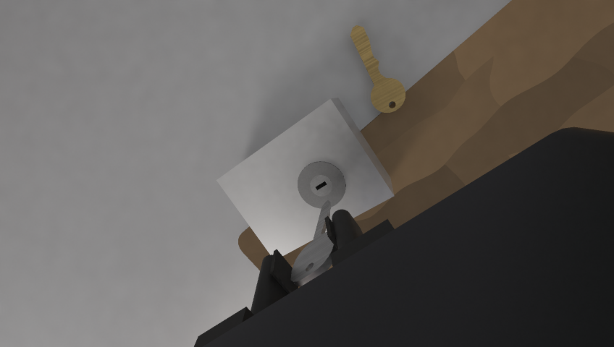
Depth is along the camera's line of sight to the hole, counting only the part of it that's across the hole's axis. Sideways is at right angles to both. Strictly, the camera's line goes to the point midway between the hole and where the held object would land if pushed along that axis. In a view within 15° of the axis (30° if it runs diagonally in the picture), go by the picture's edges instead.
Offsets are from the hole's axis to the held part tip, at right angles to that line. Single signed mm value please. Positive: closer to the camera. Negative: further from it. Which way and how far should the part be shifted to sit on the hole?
4
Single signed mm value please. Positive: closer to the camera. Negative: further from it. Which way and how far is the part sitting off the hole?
-4
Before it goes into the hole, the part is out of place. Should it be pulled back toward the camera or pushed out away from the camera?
Pulled back
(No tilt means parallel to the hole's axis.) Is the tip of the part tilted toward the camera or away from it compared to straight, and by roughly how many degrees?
Toward the camera, 6.9°
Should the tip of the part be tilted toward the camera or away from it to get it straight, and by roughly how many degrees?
Away from the camera, 6.9°
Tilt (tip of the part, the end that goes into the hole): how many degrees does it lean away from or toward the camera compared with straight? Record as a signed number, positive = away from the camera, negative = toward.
-6.9°
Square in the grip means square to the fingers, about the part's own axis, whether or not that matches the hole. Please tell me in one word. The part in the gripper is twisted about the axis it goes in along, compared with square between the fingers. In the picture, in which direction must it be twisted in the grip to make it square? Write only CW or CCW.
CW
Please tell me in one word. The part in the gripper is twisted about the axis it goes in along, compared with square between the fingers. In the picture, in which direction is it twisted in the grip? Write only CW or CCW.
CCW
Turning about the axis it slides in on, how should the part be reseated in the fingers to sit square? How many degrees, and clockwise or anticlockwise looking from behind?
8.1 degrees clockwise
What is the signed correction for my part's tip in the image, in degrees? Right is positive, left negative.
5.0°
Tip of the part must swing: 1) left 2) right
2
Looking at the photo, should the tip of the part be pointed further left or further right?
It should be pointed further right.
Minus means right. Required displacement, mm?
7 mm
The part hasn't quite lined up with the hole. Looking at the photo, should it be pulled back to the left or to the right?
It should be pulled back to the left.
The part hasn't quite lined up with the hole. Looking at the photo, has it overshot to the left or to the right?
It has overshot to the right.
